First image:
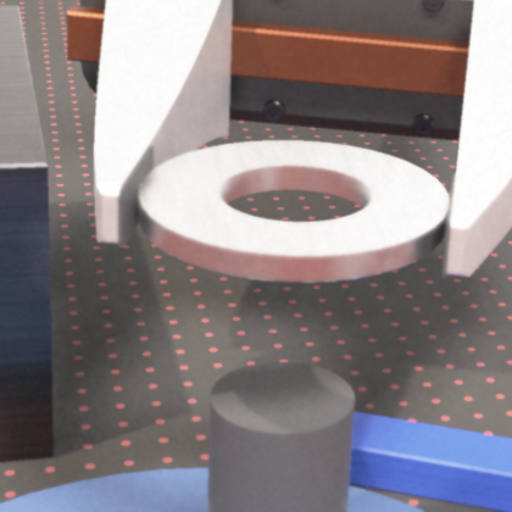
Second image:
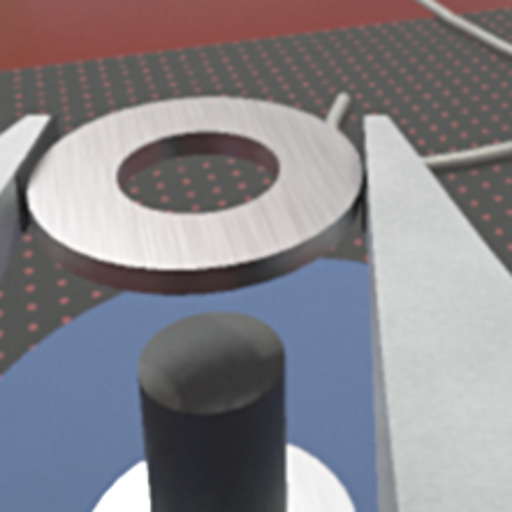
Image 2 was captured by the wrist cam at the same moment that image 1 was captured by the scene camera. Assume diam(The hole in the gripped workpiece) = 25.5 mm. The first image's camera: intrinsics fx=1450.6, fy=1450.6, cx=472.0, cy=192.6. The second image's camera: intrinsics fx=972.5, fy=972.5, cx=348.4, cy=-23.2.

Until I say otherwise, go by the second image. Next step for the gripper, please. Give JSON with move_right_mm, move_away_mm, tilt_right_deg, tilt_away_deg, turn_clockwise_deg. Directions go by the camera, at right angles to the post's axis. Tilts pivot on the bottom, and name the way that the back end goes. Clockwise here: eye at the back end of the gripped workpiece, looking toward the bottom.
{"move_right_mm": 0.7, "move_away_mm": 1.7, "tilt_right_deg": -1, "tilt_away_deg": 0, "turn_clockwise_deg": 0}
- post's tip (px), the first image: (283, 396)
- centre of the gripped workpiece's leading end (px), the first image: (295, 217)
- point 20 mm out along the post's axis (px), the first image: (287, 292)
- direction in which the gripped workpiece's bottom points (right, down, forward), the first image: [-0.08, 0.93, 0.36]
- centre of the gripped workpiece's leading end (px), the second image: (199, 195)
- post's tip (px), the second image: (212, 358)
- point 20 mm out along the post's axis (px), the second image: (207, 258)
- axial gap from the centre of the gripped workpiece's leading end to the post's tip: 33.0 mm
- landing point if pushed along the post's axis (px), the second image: (208, 365)
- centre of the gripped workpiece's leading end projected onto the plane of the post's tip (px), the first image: (286, 391)
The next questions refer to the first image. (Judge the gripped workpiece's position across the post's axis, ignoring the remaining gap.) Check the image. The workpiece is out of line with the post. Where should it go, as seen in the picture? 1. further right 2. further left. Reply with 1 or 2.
2
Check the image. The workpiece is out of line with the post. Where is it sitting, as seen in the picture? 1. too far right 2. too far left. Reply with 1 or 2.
1
